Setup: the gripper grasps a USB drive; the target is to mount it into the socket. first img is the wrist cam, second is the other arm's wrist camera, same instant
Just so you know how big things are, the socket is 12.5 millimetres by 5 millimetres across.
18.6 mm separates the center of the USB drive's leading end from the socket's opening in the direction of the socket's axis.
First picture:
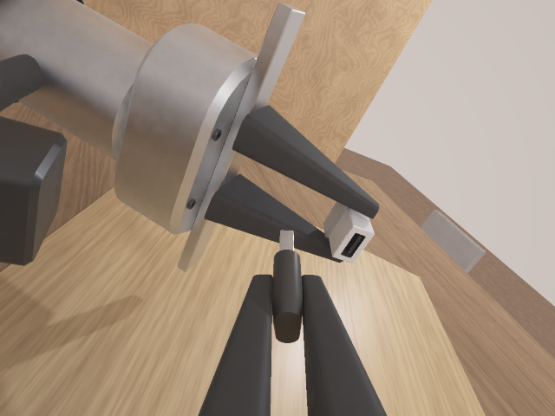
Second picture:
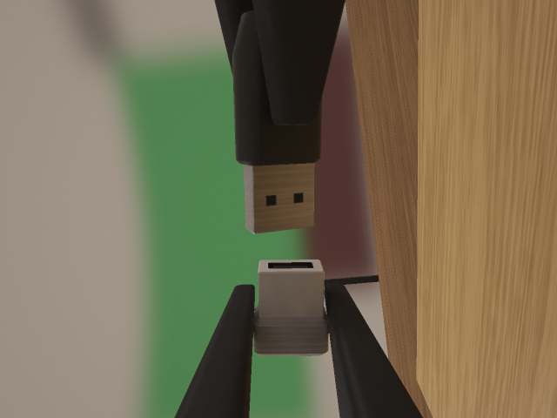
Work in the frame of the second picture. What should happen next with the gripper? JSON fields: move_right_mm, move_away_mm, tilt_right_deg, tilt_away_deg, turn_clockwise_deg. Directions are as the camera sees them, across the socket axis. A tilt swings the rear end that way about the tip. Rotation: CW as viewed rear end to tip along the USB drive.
{"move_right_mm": 2.3, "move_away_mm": 31.8, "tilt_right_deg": 0, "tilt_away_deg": 1, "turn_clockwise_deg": 24}

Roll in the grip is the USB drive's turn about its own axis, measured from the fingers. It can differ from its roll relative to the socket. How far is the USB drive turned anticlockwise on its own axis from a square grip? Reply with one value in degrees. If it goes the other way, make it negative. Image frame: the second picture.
1.5

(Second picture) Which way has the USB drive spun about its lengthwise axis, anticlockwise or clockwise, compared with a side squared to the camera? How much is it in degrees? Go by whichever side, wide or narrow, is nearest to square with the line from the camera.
anticlockwise, 24.7°
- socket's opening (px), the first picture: [353, 245]
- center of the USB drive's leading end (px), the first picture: [286, 244]
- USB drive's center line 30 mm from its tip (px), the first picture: [287, 311]
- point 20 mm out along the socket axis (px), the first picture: [362, 280]
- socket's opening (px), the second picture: [290, 265]
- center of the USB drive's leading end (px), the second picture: [279, 227]
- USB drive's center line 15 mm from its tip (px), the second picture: [279, 145]
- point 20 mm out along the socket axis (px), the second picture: [290, 194]
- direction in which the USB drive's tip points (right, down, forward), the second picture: [0.01, 0.98, 0.20]
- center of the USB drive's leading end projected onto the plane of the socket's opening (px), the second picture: [280, 320]
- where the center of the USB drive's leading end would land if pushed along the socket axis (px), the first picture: [285, 213]
